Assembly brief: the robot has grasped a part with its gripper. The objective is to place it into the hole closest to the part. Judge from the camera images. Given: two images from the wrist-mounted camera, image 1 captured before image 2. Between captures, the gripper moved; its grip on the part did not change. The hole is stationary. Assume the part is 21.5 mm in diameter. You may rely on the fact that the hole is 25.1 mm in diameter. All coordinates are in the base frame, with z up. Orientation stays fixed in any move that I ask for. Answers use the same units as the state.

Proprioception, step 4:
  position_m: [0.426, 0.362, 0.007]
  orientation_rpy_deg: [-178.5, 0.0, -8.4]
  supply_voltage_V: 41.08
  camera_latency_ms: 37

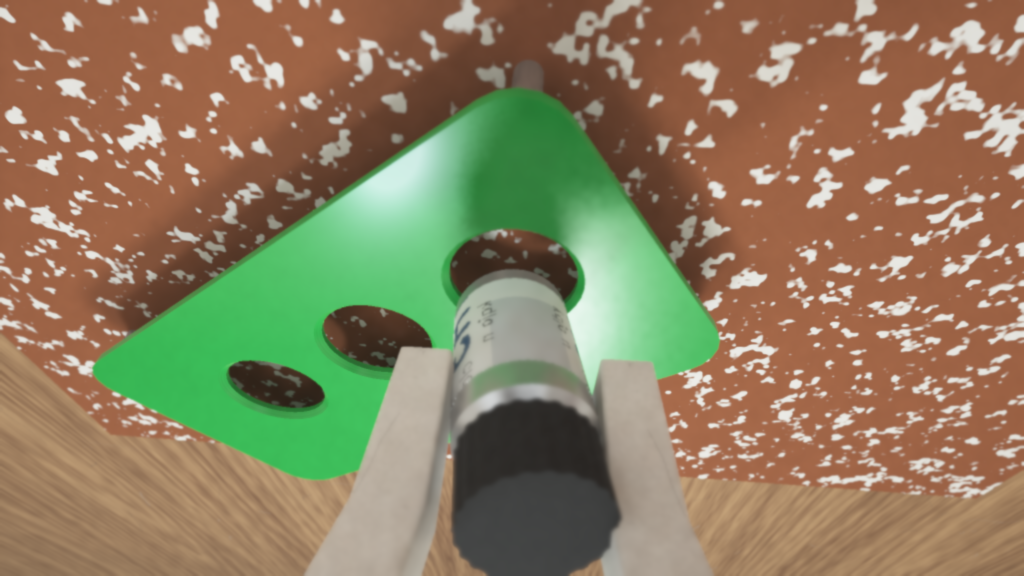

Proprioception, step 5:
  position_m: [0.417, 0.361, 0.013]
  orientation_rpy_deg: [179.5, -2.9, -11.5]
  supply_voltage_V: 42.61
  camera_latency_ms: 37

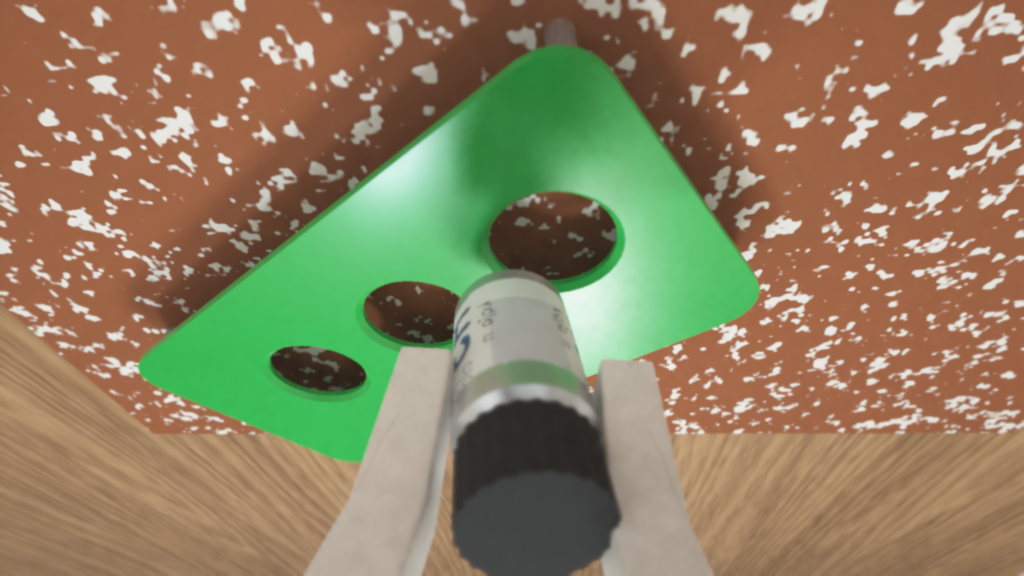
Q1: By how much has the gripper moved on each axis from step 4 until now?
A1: [-0.009, -0.001, 0.006]
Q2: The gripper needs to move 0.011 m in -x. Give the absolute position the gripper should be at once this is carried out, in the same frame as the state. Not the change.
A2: [0.406, 0.361, 0.013]
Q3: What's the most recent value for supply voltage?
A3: 42.61 V
